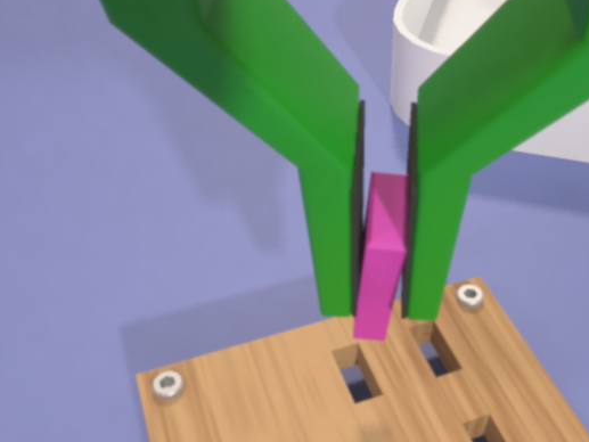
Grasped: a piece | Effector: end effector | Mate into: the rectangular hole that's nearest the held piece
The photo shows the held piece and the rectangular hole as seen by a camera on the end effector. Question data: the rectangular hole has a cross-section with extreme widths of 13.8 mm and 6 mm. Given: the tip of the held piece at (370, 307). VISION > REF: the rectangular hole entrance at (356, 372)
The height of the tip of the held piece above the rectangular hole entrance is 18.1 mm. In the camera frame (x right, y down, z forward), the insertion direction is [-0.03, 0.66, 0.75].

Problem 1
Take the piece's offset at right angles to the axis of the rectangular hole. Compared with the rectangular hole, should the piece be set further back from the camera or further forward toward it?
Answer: Further forward

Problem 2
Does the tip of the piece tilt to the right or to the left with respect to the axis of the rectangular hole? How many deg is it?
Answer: 4° left

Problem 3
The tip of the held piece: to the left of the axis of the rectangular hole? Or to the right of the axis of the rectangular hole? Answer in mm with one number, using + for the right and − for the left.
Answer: 2

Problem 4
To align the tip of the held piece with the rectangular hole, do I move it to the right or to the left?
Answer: Left

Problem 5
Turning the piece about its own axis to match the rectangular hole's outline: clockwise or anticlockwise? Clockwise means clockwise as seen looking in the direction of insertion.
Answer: Anticlockwise

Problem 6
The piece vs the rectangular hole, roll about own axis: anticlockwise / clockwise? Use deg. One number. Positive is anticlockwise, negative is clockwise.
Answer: -24

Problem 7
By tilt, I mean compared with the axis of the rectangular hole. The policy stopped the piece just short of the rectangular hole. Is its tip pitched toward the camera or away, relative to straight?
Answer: Its tip is pitched away from the camera.

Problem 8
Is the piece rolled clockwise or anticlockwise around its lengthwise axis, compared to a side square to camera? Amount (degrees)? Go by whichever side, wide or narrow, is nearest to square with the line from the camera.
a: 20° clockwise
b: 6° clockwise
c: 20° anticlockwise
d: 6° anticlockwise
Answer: d

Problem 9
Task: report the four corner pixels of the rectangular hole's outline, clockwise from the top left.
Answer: (330, 351), (357, 342), (383, 394), (354, 404)

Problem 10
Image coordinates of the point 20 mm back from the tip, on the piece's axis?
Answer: (381, 247)

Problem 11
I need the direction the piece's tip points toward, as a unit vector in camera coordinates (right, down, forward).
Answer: [-0.10, 0.47, 0.88]

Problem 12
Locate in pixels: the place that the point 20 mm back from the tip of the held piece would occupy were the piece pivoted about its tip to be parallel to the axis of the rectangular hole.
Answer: (372, 225)

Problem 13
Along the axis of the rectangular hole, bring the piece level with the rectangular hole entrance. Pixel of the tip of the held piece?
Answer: (368, 367)
